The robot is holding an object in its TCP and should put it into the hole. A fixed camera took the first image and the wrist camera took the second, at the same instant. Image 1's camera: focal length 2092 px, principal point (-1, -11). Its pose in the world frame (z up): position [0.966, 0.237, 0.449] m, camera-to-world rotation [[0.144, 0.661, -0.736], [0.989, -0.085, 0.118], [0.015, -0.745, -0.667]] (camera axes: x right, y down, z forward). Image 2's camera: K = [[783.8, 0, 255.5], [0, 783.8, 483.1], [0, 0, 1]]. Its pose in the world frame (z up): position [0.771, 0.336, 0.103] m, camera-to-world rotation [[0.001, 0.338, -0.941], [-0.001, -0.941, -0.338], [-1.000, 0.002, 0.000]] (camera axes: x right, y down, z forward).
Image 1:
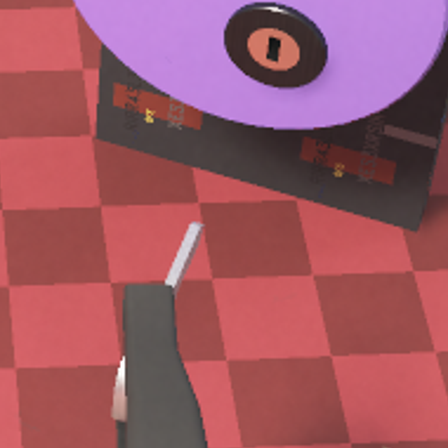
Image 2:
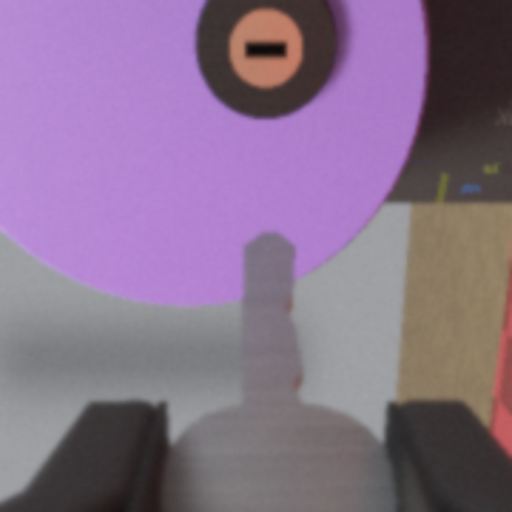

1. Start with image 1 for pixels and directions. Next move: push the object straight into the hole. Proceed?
Yes. It's lined up and straight, so guide it straight in.
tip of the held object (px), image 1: (198, 226)
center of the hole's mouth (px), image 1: (273, 49)
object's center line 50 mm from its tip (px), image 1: (124, 396)
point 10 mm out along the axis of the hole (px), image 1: (262, 75)
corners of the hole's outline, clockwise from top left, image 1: (269, 35), (281, 39), (278, 62), (266, 59)
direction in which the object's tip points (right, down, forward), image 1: [0.37, -0.62, 0.69]
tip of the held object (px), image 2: (270, 240)
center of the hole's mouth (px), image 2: (266, 49)
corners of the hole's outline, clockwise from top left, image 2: (244, 40), (287, 40), (287, 58), (244, 58)
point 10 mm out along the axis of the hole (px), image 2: (266, 73)
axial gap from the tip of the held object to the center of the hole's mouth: 61.6 mm
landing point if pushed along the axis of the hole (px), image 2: (265, 47)
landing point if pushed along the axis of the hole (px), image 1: (275, 49)
